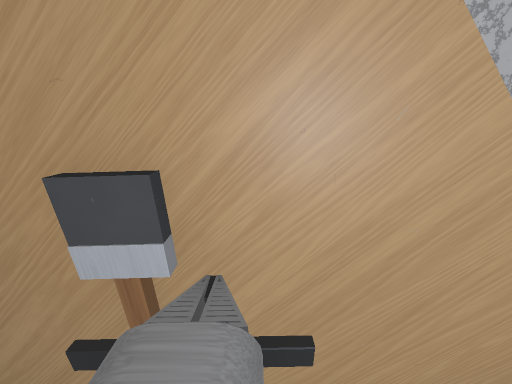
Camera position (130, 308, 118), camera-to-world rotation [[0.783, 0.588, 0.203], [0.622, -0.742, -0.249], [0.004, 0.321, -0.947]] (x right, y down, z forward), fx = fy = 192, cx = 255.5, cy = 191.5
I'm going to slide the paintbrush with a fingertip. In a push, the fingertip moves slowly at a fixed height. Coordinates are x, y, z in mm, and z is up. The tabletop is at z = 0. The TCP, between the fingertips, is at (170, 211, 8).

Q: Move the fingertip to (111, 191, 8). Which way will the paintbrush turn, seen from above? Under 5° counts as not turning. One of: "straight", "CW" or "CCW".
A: CCW

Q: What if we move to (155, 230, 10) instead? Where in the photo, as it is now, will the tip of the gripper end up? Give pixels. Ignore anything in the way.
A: (211, 249)

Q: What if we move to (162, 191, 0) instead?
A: (192, 280)
